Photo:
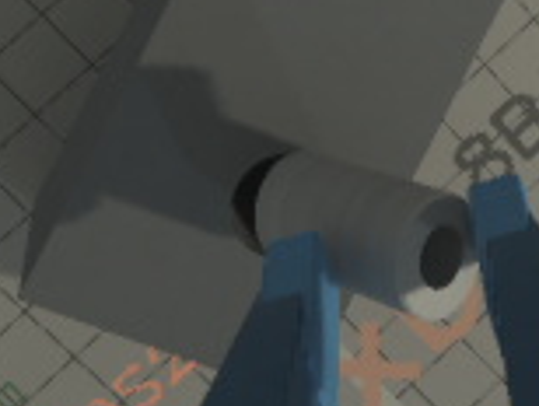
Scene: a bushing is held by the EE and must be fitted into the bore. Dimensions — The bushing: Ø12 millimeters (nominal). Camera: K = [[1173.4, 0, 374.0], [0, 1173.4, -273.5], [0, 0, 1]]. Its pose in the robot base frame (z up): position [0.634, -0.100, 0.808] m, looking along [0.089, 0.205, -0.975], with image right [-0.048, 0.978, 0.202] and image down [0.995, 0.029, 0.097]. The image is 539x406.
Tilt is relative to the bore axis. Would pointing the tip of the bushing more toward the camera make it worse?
No
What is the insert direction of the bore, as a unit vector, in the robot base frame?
[0.00, 0.00, -1.00]
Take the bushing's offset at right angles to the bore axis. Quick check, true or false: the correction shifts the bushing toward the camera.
False
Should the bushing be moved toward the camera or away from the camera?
away from the camera
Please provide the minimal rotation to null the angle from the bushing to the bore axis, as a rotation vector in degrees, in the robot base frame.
[30, 11, 0]
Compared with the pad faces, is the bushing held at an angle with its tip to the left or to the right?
left
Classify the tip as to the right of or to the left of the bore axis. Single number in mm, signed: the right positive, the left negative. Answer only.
1
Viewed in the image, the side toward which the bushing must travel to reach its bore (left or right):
Left
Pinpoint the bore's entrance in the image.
(285, 206)
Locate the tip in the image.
(298, 206)
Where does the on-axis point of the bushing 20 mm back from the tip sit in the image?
(421, 249)
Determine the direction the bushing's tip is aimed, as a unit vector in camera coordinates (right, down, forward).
[-0.66, 0.08, 0.74]
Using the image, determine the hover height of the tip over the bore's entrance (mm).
3 mm
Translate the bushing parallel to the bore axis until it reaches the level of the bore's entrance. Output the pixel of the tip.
(294, 191)
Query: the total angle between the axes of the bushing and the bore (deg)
32°
